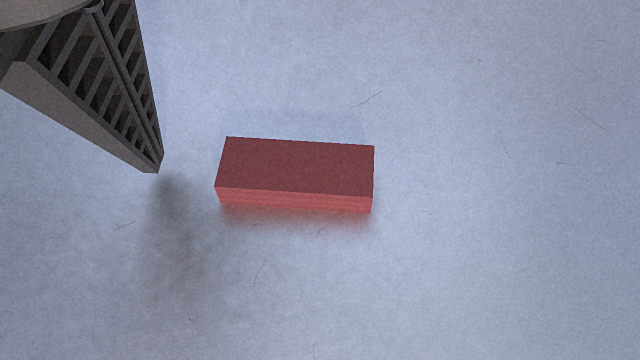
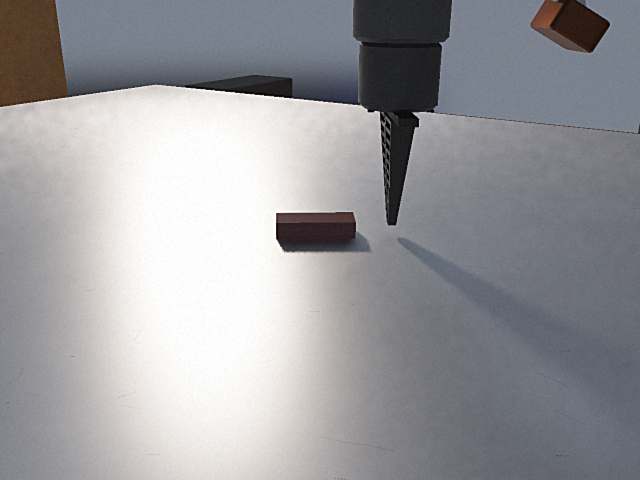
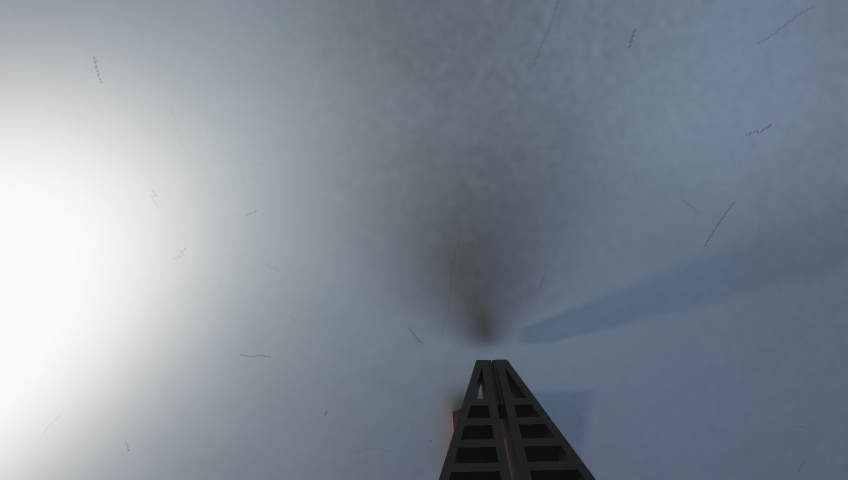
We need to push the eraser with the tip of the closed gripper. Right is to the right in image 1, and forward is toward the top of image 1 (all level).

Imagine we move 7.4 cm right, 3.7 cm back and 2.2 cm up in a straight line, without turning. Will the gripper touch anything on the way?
No
